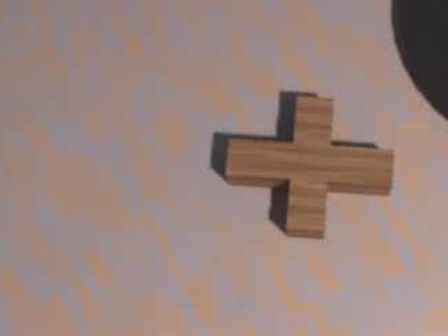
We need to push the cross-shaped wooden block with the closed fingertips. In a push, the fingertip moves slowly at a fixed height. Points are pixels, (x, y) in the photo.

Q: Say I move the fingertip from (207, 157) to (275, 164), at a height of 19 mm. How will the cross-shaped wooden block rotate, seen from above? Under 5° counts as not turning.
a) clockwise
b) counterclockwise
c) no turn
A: c
